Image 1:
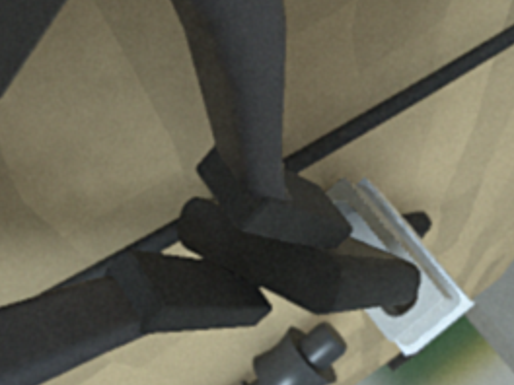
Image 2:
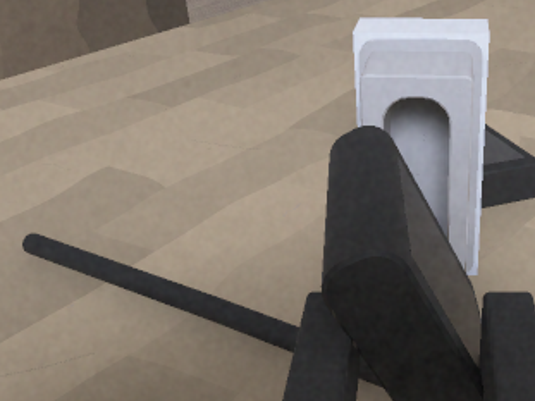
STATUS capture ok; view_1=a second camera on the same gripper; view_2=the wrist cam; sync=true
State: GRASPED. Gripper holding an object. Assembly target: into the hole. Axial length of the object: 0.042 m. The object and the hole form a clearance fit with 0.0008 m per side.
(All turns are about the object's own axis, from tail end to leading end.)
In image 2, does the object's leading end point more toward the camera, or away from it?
away

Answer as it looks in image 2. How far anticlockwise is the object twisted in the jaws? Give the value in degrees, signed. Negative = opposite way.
26

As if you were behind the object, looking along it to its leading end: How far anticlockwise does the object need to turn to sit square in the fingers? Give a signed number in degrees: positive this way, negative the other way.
-26

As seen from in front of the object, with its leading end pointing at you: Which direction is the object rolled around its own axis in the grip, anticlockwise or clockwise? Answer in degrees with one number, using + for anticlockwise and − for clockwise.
-26

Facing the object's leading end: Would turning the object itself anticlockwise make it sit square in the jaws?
yes

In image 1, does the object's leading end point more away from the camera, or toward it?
away
